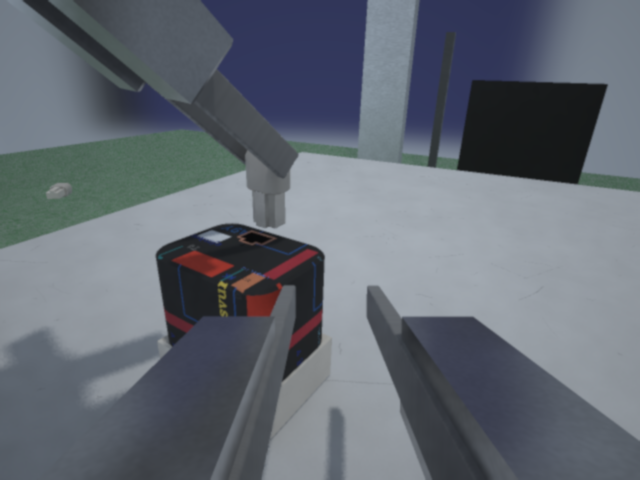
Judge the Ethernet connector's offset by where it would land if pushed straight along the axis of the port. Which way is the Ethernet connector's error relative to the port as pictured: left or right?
Right

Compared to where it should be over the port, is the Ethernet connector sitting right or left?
right

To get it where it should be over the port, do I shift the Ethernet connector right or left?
left
